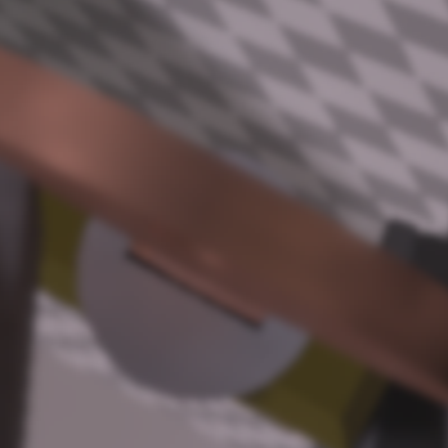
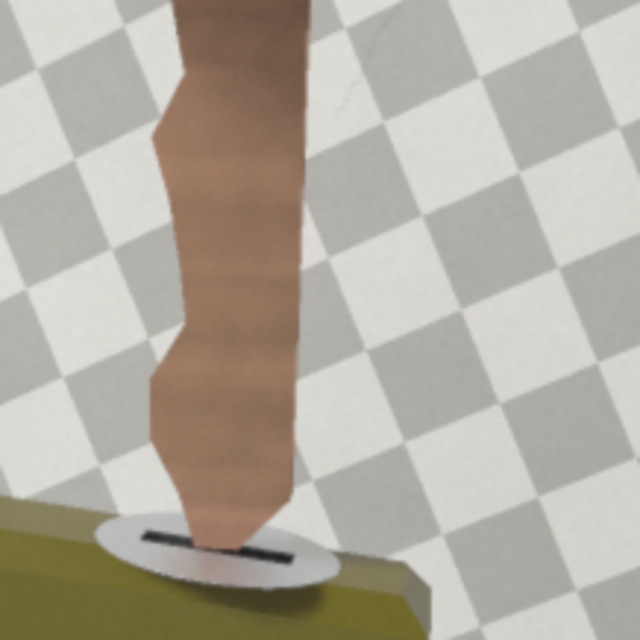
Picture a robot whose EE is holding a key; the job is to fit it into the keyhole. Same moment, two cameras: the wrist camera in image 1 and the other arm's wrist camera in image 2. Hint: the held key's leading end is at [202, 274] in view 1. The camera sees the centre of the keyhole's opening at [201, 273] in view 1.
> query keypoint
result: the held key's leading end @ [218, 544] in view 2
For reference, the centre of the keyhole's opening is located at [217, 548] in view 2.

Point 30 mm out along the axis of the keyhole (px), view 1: [270, 275]
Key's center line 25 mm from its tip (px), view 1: [204, 250]
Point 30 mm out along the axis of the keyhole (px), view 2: [294, 3]
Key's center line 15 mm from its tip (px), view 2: [224, 282]
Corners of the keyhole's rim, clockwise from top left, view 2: [146, 530], [295, 554], [291, 566], [138, 541]
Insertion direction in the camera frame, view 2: [-0.12, 0.95, 0.29]
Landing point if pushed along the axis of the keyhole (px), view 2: [217, 548]
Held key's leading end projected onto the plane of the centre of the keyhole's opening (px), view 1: [202, 274]

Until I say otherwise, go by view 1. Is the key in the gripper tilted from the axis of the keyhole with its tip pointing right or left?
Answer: Right

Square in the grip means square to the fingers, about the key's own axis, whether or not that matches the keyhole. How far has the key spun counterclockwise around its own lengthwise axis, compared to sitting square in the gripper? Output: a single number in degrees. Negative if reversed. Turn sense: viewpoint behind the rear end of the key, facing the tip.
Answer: -26.7

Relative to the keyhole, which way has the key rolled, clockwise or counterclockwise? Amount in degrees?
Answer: 0.0°

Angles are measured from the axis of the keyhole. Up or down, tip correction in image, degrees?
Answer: Up 2.7°

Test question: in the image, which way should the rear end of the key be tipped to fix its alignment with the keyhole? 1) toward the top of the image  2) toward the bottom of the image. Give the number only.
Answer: 2
